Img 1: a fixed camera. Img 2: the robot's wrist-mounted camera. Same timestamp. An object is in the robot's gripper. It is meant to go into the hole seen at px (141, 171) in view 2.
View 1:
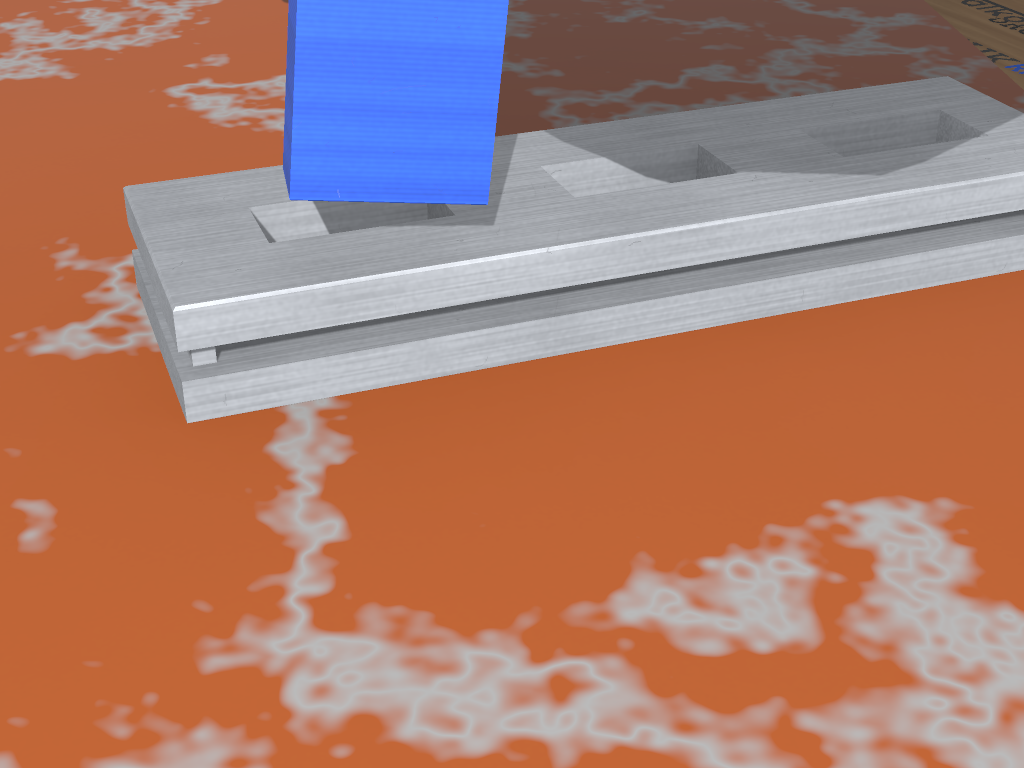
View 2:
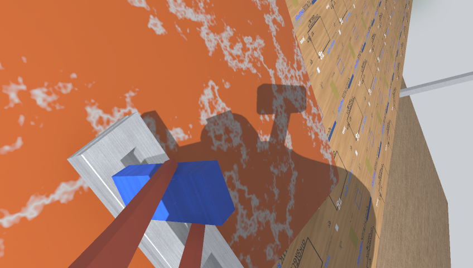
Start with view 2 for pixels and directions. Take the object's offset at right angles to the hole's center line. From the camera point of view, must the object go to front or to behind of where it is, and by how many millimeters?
To behind, 16 mm
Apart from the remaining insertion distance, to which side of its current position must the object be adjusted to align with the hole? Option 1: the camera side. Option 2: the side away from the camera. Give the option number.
2
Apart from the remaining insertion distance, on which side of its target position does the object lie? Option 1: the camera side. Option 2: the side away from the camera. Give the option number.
1
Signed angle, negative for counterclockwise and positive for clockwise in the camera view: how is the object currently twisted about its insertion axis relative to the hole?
9°
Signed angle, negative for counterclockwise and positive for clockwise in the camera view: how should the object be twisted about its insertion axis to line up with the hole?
-9°
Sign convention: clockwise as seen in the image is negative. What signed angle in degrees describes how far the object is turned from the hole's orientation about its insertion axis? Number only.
-9
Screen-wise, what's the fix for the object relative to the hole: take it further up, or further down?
Take it further up on the screen.
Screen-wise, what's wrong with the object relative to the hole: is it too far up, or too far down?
It's too far down on the screen.
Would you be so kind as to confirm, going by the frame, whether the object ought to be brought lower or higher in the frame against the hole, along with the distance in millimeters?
Higher, 10 mm
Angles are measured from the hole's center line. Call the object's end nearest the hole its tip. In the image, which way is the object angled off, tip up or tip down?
Tip up
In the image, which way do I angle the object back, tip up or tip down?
Tip down
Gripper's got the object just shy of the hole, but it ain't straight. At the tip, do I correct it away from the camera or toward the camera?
Away
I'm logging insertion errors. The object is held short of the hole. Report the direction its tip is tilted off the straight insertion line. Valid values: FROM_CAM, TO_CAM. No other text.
TO_CAM
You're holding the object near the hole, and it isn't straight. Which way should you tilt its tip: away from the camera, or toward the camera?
away
